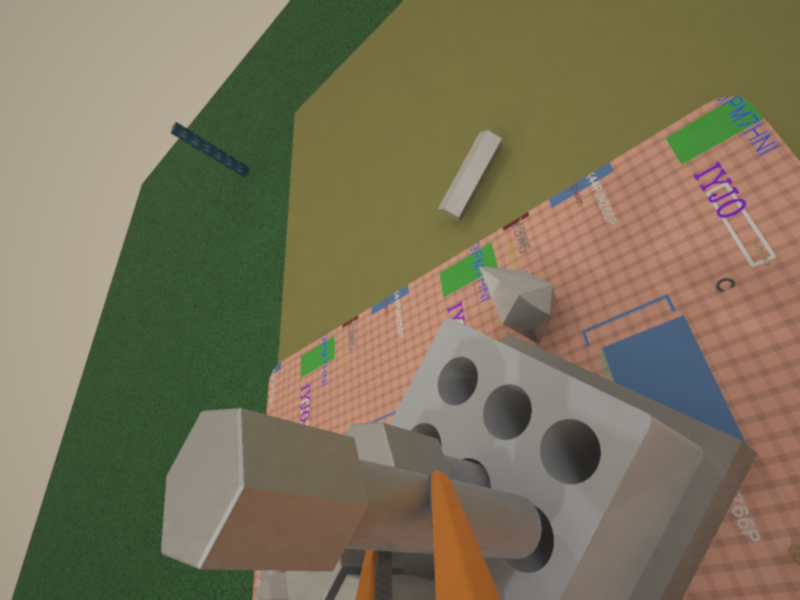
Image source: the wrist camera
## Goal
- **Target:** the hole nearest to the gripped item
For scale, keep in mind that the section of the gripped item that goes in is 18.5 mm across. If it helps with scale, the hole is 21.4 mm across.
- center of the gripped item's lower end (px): [514, 525]
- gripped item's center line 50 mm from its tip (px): [407, 510]
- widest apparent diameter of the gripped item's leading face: 65 px
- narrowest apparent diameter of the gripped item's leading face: 52 px
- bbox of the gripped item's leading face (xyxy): [489, 493, 541, 558]
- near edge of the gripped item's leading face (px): [541, 528]
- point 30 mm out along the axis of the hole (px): [472, 530]
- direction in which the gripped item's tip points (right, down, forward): [0.68, 0.37, 0.64]
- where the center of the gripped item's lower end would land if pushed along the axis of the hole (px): [536, 528]

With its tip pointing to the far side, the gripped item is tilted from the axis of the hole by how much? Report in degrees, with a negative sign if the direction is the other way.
0

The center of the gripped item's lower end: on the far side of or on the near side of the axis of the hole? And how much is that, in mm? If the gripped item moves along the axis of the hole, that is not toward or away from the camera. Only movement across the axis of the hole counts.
near side, 4.3 mm

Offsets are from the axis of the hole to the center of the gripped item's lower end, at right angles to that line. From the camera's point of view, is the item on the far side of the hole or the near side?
The near side
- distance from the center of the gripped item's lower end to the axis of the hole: 5.2 mm
